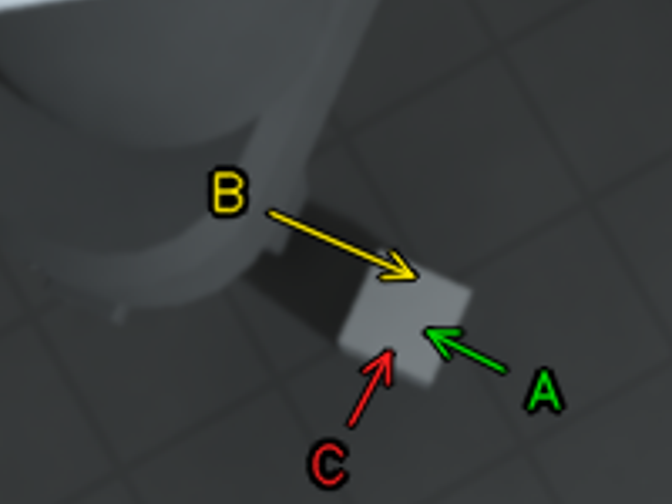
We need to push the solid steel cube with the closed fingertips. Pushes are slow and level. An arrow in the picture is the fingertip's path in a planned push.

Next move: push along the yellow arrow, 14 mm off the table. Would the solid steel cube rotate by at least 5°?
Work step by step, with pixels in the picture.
The push goes from [270, 212] to [412, 276].
In the picture, it goes mostly right.
The center of mass is at [404, 322].
The push's line passes above the center of mass.
Pushing right, above the center of mass, turns it clockwise.
Answer: Yes
